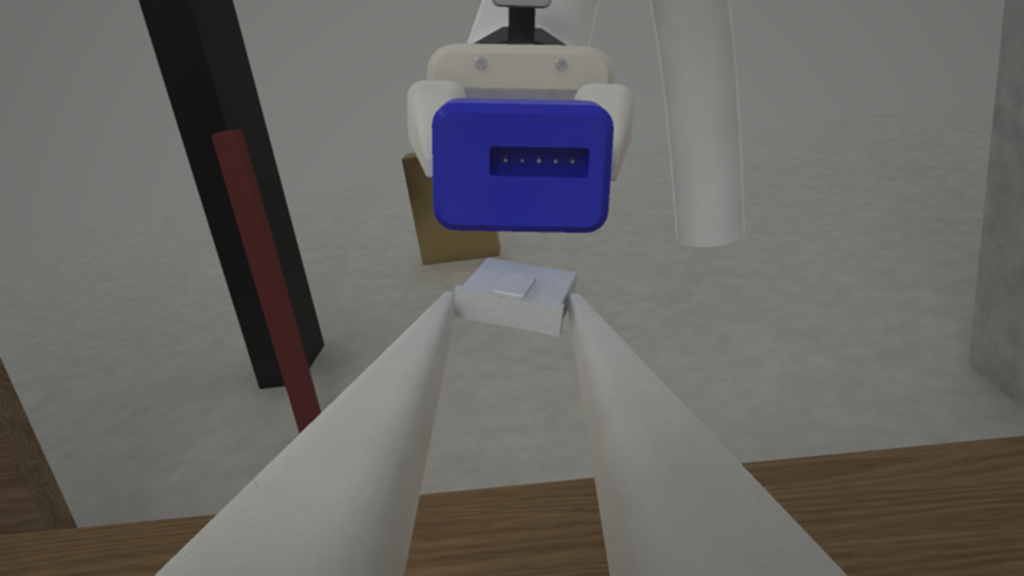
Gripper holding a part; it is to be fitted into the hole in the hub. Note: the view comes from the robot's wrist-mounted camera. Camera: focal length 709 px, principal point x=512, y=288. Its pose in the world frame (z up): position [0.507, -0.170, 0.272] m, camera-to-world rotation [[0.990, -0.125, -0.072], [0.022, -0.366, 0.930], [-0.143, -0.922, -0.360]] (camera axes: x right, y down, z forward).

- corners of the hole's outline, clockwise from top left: x=489, y=146, x=589, y=147, x=588, y=177, x=489, y=176
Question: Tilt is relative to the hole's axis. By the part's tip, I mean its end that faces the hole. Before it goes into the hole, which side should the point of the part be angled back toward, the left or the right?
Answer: It should be angled back toward the left.
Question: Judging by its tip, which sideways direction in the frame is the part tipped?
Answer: Right
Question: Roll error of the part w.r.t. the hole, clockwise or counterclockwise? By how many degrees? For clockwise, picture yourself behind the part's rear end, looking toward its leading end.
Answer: clockwise, 4°
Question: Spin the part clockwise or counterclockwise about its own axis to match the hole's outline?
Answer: counterclockwise
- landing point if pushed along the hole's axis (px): x=530, y=272
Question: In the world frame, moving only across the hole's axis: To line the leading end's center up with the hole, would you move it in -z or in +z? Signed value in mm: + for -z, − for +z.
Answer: -28.3
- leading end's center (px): x=530, y=276
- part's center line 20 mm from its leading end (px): x=510, y=306
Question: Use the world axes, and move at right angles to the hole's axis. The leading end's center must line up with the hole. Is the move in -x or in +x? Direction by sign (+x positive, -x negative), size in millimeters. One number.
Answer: +6.1
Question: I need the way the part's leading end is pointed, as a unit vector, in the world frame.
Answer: [0.23, 0.97, -0.02]
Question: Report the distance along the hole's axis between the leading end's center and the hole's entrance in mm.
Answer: Can't tell exactly when looking along the axis: probably 0 to 18 mm. A look from the side would help.
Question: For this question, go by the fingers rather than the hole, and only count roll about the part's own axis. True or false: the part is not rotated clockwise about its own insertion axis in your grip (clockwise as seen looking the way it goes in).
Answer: False
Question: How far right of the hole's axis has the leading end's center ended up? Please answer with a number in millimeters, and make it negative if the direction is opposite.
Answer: -2.0
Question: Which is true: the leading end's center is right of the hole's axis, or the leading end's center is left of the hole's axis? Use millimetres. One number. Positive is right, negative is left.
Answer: -2.0
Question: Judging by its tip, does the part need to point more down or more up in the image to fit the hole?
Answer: down
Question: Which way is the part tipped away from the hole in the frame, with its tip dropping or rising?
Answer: rising
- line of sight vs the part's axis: 25°
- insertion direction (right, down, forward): [0.01, -0.33, 0.94]
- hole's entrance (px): x=539, y=162
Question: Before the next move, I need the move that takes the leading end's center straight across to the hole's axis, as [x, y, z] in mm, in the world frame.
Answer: [6.1, 1.0, 28.3]
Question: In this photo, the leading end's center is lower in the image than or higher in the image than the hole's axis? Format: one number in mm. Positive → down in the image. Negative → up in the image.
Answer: +28.9
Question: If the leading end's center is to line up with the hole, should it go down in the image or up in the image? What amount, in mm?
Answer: up, 28.9 mm
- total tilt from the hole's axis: 15°
